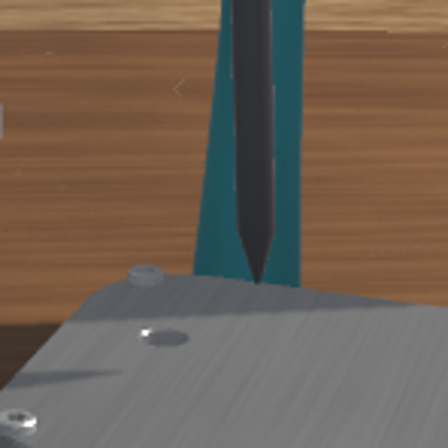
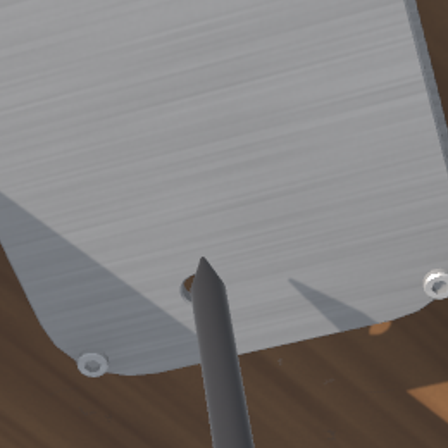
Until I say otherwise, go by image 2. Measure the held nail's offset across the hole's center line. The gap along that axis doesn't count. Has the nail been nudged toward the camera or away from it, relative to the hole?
Toward it

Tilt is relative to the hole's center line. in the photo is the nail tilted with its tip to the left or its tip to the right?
left

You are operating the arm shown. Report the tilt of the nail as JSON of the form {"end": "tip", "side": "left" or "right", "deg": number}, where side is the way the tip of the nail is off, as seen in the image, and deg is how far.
{"end": "tip", "side": "left", "deg": 7.8}
